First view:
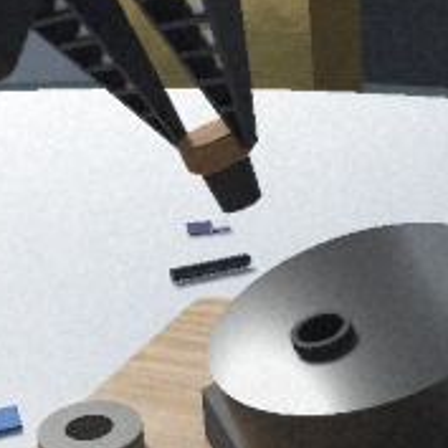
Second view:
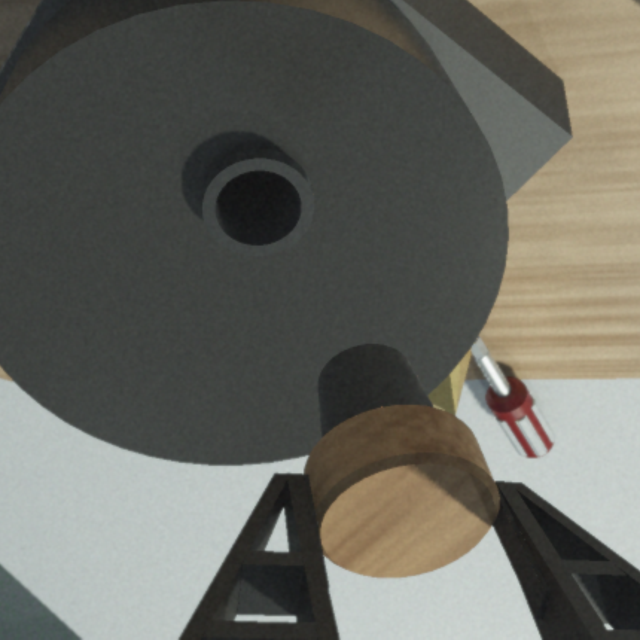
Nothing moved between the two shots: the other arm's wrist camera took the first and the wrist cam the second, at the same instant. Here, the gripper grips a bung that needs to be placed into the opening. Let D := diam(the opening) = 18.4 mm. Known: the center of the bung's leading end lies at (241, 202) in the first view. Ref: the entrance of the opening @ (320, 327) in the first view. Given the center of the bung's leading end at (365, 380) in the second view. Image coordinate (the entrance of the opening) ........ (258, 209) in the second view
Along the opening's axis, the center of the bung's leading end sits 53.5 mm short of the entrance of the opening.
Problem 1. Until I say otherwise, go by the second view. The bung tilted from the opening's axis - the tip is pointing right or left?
Left
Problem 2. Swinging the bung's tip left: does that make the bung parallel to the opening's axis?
No
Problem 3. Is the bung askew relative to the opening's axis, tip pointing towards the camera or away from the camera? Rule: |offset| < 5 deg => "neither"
neither
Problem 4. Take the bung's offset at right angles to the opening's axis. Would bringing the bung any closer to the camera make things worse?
No
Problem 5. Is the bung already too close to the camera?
No
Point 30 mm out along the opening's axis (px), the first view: (295, 259)
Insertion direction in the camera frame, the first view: [0.40, 0.76, 0.51]
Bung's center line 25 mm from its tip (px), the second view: (401, 504)
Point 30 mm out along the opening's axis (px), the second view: (266, 292)
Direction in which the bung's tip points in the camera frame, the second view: [-0.08, -0.58, 0.81]
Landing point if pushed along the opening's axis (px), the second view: (327, 211)
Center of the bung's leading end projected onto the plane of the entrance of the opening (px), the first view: (289, 324)
